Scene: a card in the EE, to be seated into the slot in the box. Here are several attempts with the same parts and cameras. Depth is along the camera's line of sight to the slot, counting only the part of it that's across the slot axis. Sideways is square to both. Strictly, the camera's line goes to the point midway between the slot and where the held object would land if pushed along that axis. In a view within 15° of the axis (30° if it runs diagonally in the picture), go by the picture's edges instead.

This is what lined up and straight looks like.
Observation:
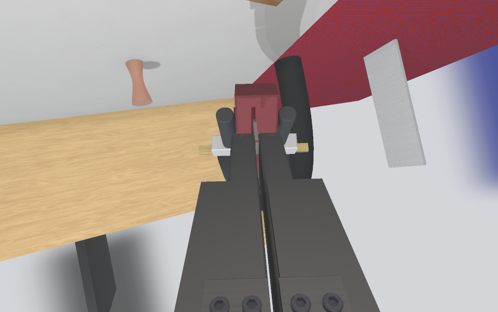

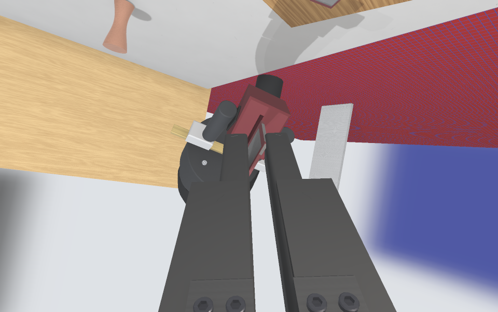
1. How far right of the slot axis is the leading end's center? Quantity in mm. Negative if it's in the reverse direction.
-0.1
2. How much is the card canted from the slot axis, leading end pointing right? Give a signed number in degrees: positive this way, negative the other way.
0
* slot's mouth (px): (253, 130)
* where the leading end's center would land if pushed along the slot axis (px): (253, 130)

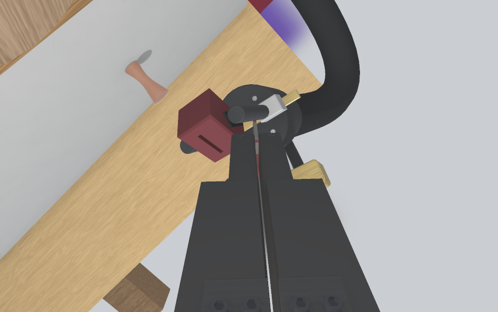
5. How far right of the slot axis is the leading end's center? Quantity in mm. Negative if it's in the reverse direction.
30.8
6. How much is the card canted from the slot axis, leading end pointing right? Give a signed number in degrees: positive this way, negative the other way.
5
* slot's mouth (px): (211, 144)
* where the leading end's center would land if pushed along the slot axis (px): (252, 125)

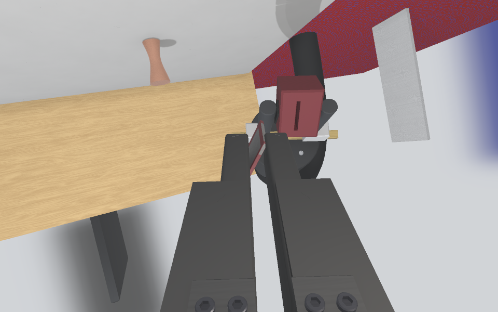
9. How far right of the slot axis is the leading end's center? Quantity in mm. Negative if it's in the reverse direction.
-32.4
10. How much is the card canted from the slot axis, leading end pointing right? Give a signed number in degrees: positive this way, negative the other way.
-2
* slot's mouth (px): (297, 116)
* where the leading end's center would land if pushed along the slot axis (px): (252, 115)

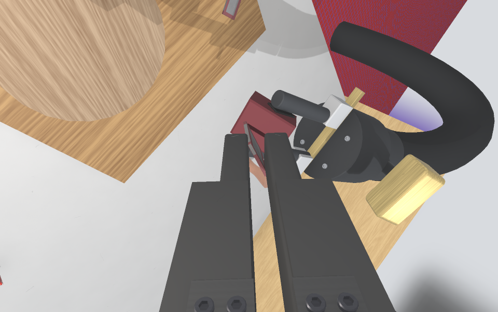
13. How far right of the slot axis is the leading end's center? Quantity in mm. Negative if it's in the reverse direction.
-5.0
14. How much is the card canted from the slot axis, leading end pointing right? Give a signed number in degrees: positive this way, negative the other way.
-16
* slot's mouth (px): (261, 133)
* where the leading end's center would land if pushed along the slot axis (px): (257, 125)

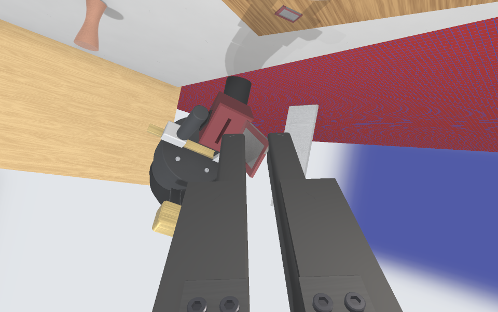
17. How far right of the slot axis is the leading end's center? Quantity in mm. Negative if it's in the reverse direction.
11.0
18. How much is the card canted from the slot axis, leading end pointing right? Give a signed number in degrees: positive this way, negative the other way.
-18
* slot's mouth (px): (222, 131)
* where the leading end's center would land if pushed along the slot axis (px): (234, 111)

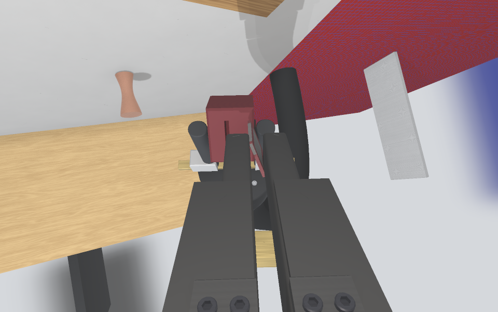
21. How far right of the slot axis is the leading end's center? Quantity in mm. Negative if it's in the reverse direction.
18.6
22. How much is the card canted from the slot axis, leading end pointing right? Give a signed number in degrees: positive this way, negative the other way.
-1
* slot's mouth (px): (227, 138)
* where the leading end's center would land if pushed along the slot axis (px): (255, 135)

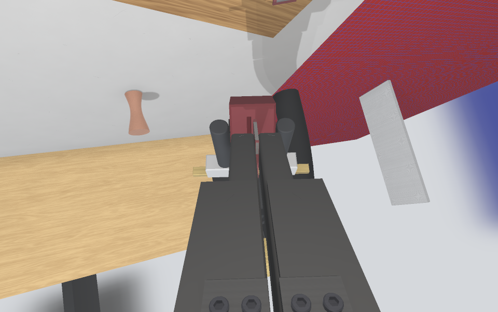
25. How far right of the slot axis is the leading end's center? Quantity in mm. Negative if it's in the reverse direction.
3.5
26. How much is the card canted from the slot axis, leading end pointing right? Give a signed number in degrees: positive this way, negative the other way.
1
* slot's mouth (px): (249, 134)
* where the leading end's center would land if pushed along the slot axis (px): (254, 133)
